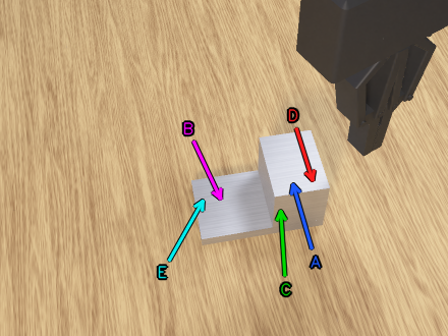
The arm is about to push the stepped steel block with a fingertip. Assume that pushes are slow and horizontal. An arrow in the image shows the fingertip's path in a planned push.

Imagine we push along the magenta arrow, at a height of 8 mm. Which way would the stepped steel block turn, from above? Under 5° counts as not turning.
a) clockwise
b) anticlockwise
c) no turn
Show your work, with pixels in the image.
The push goes from (193, 141) to (220, 198).
In the image, it goes mostly down.
The center of mass is at (279, 186). Projected to the push's height, it's at (278, 197).
The push's line passes left of the center of mass.
Pushing down, left of the center of mass, turns it counterclockwise.
Answer: b
